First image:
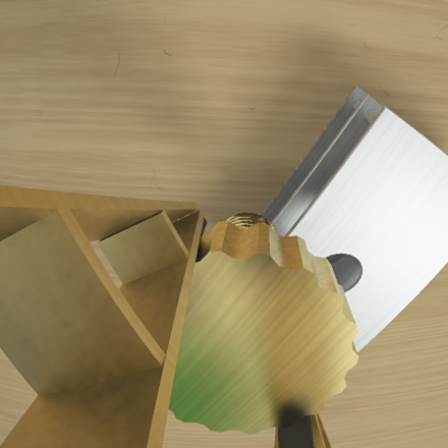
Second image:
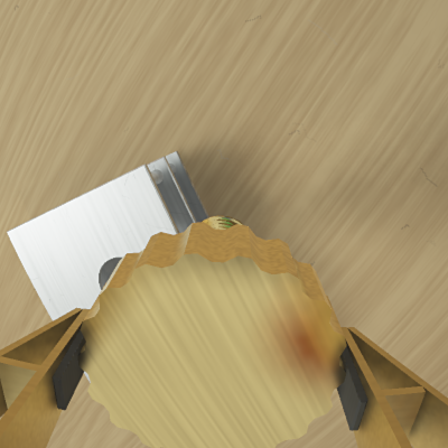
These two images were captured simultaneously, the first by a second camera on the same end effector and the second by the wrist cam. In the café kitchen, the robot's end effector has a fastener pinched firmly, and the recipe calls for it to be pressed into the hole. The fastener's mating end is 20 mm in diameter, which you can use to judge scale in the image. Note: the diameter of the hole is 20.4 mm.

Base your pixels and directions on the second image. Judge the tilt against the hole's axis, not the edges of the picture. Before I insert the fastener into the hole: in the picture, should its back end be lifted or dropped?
Lifted
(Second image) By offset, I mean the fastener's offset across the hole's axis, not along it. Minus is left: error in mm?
34.2 mm
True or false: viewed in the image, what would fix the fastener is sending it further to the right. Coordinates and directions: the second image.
False
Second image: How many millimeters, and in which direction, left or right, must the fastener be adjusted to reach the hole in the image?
34.2 mm, left
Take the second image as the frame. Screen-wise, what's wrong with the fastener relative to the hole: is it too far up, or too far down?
It's too far up on the screen.
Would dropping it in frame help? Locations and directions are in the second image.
Yes
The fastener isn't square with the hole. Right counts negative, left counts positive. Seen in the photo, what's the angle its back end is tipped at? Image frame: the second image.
-10°
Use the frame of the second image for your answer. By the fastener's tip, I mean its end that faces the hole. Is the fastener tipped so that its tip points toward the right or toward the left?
Its tip points toward the left.
